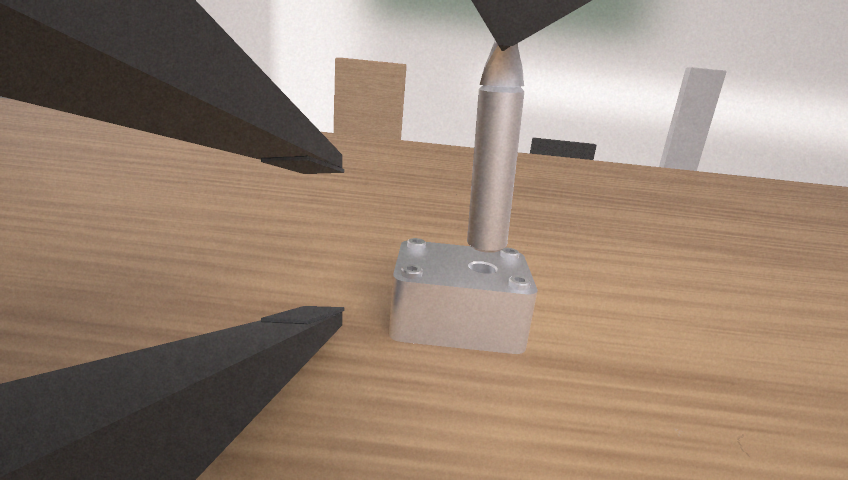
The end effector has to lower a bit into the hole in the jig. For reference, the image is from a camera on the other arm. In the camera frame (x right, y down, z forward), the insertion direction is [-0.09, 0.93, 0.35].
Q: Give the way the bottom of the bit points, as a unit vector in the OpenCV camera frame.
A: [-0.04, 0.92, 0.39]
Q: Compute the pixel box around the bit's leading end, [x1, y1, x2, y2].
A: [470, 239, 502, 252]
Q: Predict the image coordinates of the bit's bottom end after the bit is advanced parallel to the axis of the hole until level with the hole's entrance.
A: (469, 358)
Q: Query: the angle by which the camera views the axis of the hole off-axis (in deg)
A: 67°
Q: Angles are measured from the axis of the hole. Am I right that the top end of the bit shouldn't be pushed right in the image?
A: No
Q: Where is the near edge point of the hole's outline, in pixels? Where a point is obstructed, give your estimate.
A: (482, 272)
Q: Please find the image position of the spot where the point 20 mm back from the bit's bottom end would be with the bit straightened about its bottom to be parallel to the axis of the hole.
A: (501, 148)
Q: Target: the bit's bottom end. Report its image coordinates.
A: (486, 245)
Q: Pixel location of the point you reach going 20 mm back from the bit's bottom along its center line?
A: (495, 148)
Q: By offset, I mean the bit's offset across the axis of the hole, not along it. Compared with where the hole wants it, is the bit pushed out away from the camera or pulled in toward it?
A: Pulled in
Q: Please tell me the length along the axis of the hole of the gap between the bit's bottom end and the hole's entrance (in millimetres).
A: 27.3 mm
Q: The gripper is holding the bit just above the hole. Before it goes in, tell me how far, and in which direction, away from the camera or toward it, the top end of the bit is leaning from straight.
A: 3 degrees, toward the camera
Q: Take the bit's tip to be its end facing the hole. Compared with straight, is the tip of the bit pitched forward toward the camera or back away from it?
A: The tip is pitched back away from the camera.
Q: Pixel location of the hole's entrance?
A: (482, 267)
